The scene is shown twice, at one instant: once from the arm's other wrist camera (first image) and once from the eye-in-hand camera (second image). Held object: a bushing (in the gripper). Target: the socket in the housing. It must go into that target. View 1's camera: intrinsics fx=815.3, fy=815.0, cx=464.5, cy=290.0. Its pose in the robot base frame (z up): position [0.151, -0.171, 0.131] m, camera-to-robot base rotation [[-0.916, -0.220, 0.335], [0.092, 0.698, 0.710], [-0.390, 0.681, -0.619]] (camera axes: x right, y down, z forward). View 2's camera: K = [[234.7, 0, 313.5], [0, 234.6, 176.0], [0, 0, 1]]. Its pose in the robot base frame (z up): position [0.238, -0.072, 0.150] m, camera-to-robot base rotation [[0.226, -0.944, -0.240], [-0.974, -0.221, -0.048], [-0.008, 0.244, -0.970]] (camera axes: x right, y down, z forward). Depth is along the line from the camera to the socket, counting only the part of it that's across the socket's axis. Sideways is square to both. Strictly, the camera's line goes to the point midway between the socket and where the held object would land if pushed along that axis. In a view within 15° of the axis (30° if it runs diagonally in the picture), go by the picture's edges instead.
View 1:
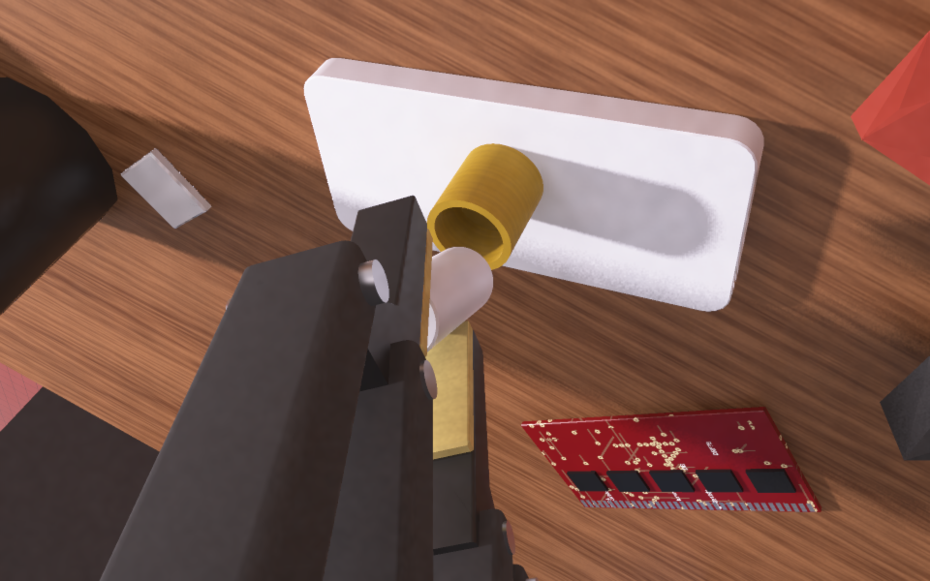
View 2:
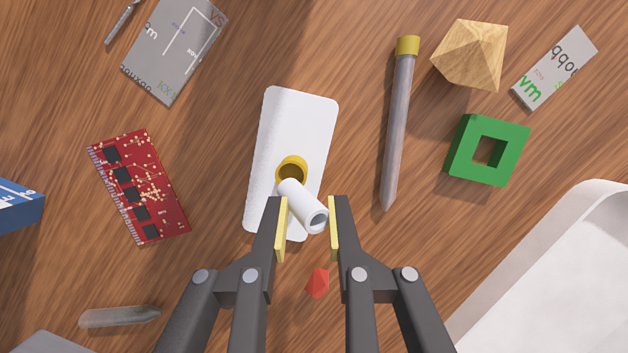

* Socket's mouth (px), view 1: [468, 236]
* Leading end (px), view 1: [460, 280]
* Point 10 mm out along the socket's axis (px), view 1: [447, 271]
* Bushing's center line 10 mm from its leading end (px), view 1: [442, 292]
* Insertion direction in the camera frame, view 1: [0.39, -0.68, 0.62]
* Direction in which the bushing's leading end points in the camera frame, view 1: [0.30, -0.22, 0.93]
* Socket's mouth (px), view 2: [290, 176]
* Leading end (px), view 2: [288, 189]
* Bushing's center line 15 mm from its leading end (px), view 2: [302, 204]
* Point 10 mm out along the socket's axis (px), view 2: [288, 180]
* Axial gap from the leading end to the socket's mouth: 12 mm
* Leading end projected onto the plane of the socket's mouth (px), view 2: [290, 182]
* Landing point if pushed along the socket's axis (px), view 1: [485, 237]
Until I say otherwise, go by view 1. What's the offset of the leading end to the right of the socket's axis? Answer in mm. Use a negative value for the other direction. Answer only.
3
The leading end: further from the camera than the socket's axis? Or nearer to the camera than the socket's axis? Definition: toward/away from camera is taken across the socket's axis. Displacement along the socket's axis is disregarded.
Nearer
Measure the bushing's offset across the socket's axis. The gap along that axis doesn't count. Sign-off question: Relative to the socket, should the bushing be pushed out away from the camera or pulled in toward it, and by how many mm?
Out away from the camera, 2 mm
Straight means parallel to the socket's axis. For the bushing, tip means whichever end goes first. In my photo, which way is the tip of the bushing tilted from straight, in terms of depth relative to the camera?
Away from the camera
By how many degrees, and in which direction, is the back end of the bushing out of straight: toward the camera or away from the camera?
31°, toward the camera
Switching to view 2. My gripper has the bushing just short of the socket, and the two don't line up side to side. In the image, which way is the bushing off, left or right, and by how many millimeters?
Right, 1 mm
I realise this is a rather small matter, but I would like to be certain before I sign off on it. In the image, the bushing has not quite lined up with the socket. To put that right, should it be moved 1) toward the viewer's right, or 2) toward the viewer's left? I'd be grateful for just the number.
2
